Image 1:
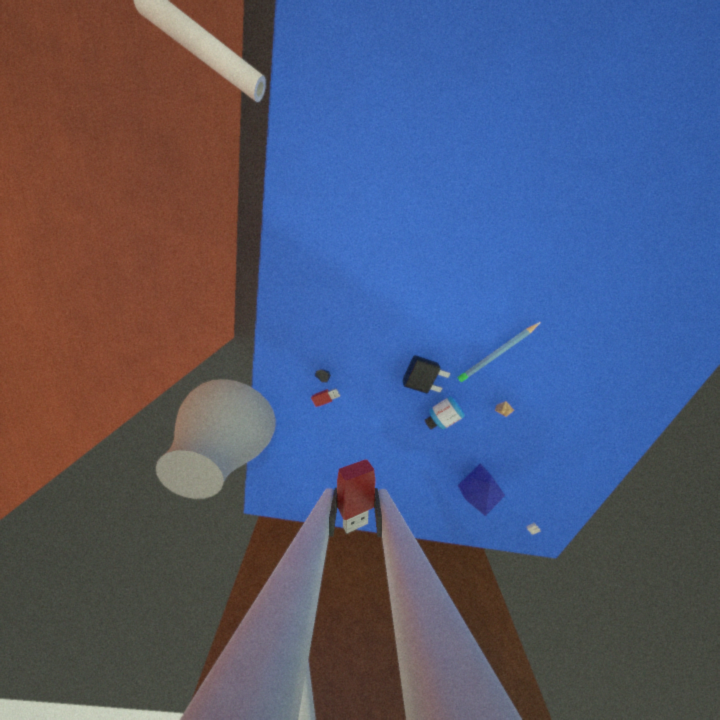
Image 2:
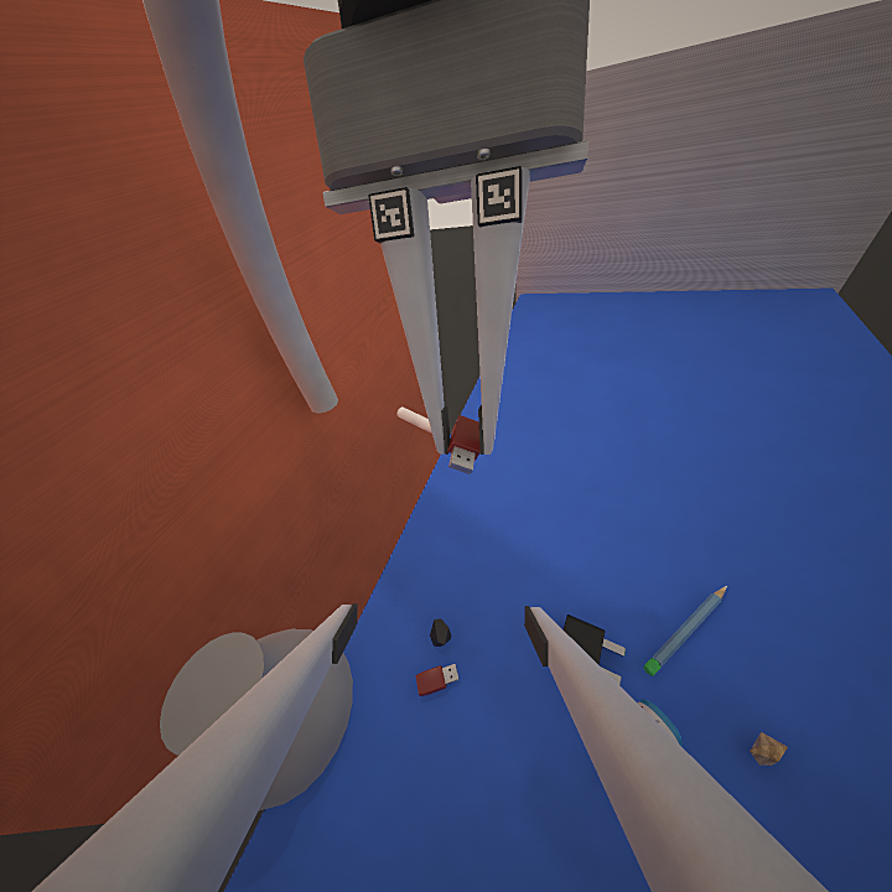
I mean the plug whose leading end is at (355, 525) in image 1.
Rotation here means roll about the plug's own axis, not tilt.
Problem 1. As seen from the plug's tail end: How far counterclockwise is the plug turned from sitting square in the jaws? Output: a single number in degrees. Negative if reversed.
27
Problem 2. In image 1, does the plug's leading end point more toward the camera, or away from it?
away
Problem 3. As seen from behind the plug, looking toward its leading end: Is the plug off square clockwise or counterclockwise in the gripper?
counterclockwise
